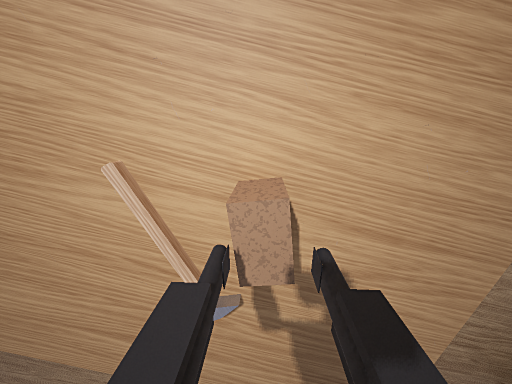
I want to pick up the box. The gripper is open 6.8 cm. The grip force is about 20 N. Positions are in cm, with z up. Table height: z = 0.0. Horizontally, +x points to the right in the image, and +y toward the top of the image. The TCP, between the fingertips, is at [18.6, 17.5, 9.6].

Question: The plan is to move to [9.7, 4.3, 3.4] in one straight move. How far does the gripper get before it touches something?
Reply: About 4.6 cm

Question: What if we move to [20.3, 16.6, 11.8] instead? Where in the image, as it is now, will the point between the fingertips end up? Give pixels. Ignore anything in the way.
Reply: [294, 287]

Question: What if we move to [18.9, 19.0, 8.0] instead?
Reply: [273, 232]
